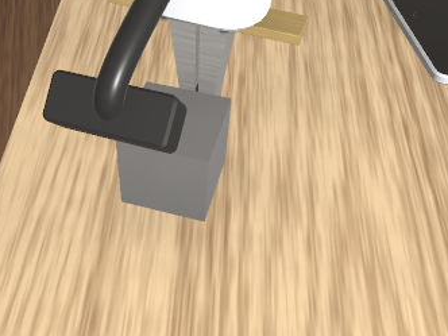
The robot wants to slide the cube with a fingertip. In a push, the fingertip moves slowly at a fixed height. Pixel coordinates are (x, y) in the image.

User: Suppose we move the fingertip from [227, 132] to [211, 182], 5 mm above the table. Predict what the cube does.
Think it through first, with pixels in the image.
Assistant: In the image, it goes mostly down.
The center of mass is at [175, 151]. Projected to the push's height, it's at [174, 174].
The push's line passes right of the center of mass.
Pushing down, right of the center of mass, turns it clockwise.
Answer: It slides, and turns clockwise by about 35° (seen from above).
